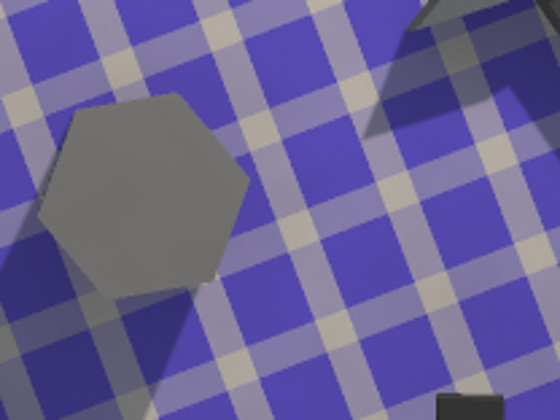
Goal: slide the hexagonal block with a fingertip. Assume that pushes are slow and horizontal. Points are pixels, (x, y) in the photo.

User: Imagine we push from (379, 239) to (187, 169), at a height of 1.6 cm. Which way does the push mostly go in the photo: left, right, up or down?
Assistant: left

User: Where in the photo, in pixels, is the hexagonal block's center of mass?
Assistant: (142, 193)

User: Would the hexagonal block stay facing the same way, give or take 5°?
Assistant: No
